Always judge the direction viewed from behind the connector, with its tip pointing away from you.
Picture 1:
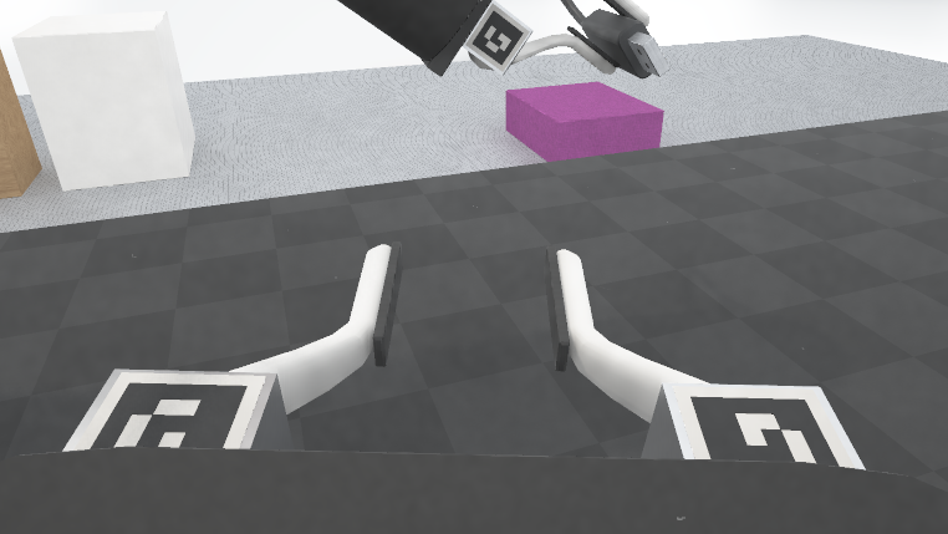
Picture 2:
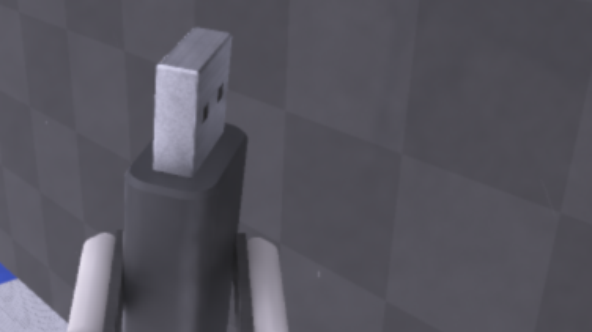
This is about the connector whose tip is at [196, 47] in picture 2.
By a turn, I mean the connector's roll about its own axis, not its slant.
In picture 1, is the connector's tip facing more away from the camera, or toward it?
toward
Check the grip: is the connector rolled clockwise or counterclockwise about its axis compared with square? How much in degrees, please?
counterclockwise, 18°
